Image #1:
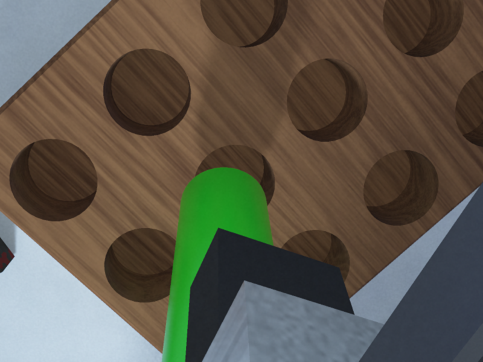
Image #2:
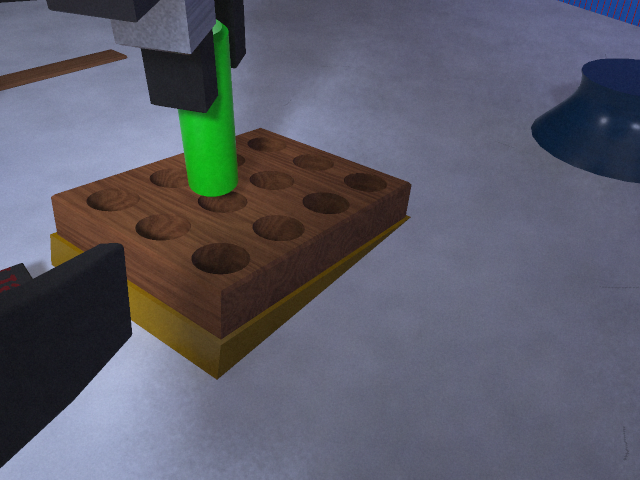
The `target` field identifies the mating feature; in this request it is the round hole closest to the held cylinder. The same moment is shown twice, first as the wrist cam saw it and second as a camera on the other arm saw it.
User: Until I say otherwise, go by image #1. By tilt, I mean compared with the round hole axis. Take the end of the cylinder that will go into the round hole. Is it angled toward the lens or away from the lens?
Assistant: Toward the lens
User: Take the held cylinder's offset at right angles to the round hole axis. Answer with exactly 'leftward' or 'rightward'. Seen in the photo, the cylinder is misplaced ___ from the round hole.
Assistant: leftward
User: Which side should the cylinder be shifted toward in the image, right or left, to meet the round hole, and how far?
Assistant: Right, 4 mm
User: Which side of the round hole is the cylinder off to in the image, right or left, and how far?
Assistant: Left, 4 mm
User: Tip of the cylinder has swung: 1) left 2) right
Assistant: 2
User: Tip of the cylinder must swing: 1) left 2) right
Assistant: 1
